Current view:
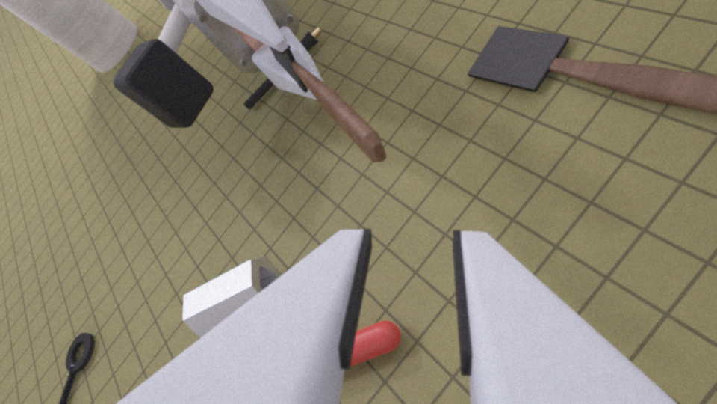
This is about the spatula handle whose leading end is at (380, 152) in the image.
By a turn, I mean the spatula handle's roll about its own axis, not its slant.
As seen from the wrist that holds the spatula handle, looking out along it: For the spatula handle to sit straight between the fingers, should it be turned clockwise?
yes

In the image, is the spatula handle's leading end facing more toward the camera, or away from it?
toward

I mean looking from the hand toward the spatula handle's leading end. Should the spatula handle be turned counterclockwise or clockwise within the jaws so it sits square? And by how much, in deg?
clockwise, 14 deg
